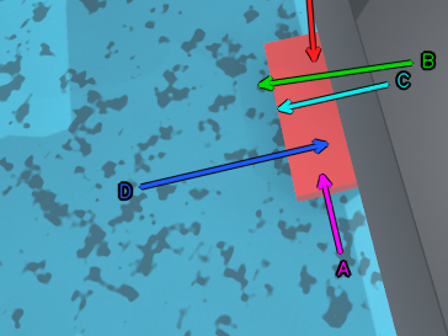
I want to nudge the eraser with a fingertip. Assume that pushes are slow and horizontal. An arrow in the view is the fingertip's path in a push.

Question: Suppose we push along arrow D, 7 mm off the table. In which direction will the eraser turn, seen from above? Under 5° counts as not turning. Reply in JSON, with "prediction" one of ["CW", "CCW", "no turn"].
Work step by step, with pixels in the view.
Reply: The push goes from [141, 186] to [325, 144].
In the view, it goes mostly right.
The center of mass is at [311, 113].
The push's line passes below the center of mass.
Pushing right, below the center of mass, turns it counterclockwise.
Answer: {"prediction": "CCW"}
